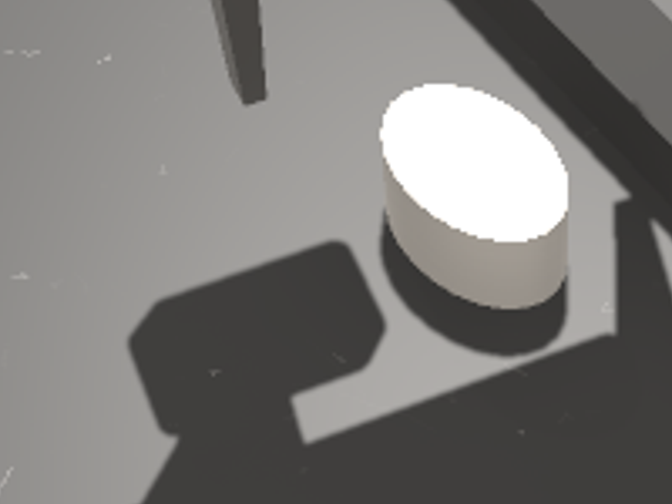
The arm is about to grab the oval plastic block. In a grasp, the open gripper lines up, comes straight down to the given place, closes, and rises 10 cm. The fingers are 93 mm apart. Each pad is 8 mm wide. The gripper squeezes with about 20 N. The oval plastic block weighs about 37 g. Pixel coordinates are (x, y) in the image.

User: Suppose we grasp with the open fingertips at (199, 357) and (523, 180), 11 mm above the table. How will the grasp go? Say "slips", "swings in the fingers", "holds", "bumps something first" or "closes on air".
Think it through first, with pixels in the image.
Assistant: Way in: a finger hits the oval plastic block at (530, 125).
Answer: bumps something first
